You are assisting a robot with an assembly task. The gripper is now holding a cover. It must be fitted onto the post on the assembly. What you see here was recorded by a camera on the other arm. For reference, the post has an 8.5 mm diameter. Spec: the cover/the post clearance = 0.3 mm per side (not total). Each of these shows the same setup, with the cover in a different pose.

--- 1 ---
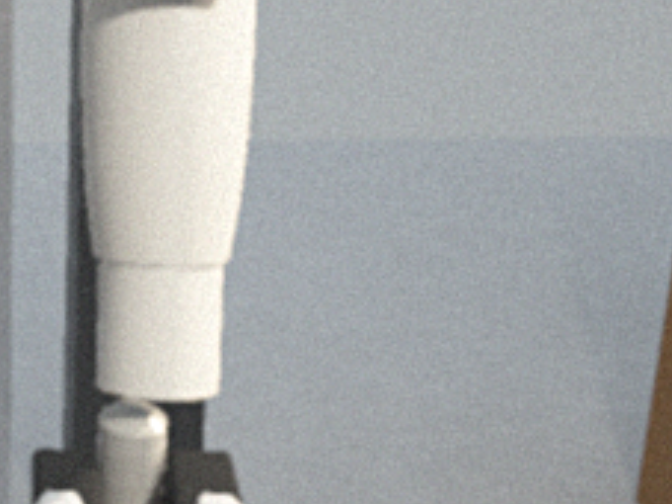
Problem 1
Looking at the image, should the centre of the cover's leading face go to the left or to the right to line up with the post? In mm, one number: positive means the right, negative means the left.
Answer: -2.7

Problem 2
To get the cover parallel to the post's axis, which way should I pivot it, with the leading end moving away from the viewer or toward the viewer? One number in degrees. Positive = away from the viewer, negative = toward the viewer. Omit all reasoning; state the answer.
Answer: 17

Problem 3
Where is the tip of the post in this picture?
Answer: [133, 408]

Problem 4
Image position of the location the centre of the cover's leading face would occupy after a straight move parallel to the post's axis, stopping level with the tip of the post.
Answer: [154, 423]

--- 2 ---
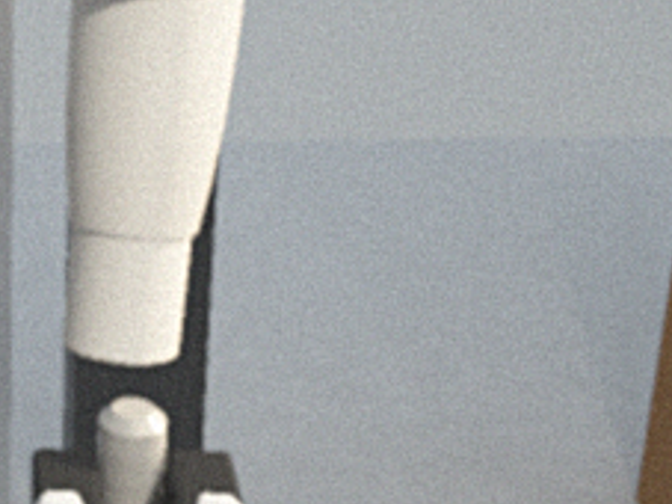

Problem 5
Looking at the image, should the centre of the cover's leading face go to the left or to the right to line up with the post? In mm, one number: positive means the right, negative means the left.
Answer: 2.2

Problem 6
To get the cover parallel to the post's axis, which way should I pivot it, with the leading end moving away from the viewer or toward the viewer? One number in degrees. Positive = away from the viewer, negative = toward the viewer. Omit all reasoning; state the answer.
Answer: 10

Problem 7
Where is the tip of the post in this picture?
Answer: [133, 408]

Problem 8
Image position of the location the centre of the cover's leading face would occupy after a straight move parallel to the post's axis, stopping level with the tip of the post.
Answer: [116, 392]
